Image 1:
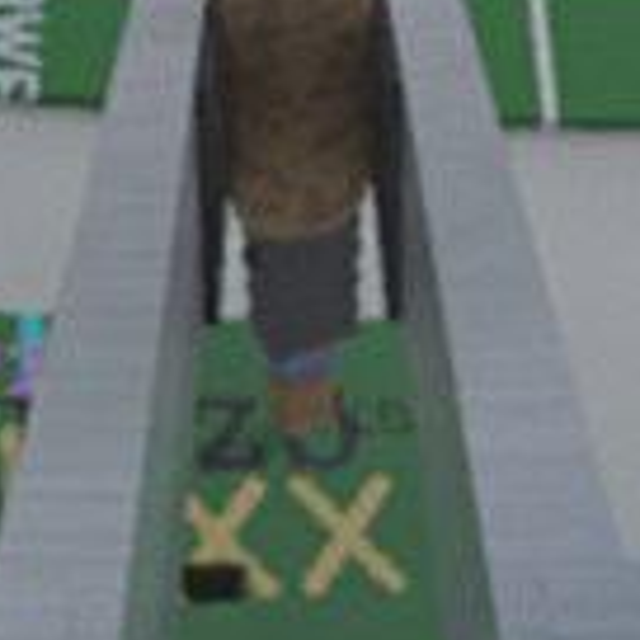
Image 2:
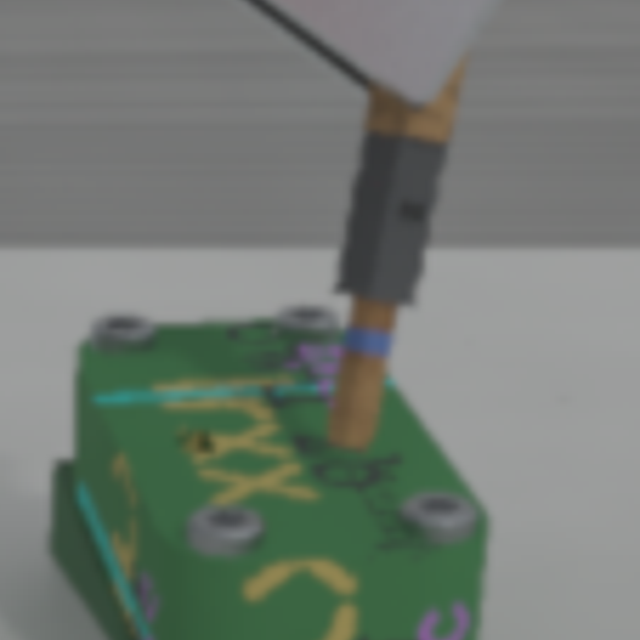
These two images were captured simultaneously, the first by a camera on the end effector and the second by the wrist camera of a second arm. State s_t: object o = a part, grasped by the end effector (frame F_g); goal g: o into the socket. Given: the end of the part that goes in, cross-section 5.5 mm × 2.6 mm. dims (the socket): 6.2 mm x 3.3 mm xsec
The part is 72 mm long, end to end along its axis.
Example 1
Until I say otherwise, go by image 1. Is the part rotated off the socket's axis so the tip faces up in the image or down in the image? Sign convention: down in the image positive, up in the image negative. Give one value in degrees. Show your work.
Tip at (305, 422)
30 mm back along its center line: (300, 171)
If it were straight, that would be at (433, 241)
The difference has a component of 66.3 px up in the image
At about 12.86 px/mm, that's 66.3 / 12.86 = 5.2 mm
Its rear end leans asin(5.2 / 30) = 10° that way, so its tip points down in the image
Final answer: 10
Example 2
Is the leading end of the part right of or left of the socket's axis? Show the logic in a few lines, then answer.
Tip at (305, 422), socket at (213, 583)
Gap along the axis ≈ 2.0 mm
Pushed straight in, it lands at (297, 432)
Its miss has a component of 84.2 px right
Scale that way ≈ 12.49 px/mm
Offset = 84.2 / 12.49 = 6.7 mm
Final answer: right
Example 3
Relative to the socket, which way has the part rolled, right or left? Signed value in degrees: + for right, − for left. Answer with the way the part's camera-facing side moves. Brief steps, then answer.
Across its tip, its midline runs from (282, 430) to (328, 414)
Matched to the socket, that would run from (280, 425) to (329, 418)
So it's rolled about 14° right
Final answer: 14
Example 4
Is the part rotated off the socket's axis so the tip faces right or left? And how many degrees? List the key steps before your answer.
Tip at (305, 422)
30 mm back along its center line: (300, 171)
If it were straight, that would be at (433, 241)
The difference has a component of 124.7 px left
At about 14.46 px/mm, that's 124.7 / 14.46 = 8.6 mm
Its rear end leans asin(8.6 / 30) = 17° that way, so its tip points right
Final answer: 17 deg right
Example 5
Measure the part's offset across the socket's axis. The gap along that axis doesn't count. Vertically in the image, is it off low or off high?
High
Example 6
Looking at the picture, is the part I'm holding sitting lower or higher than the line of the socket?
higher
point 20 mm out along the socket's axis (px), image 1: (286, 489)
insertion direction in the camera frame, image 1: [-0.27, 0.64, 0.72]
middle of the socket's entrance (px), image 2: (194, 441)
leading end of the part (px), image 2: (345, 445)
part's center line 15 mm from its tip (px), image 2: (377, 280)
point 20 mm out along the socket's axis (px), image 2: (202, 232)
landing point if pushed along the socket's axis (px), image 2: (343, 466)
